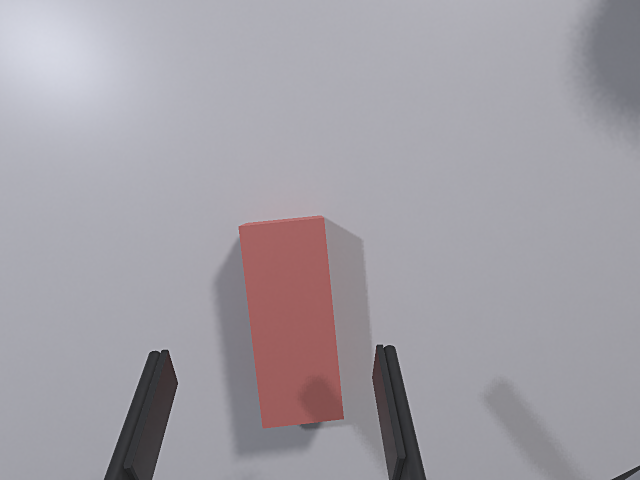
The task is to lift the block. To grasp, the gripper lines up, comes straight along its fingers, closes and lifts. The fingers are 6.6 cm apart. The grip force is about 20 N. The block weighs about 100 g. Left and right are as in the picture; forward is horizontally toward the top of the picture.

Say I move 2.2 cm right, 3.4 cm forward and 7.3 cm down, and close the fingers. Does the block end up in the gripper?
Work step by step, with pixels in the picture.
Open fingertips: [261, 240] and [394, 238]
Their height above the table: 1.8 cm
Way in: a finger hits the block at [259, 274].
Answer: No

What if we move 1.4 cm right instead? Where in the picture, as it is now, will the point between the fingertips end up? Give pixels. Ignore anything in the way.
[317, 362]

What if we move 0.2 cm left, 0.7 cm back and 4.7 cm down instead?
[277, 336]
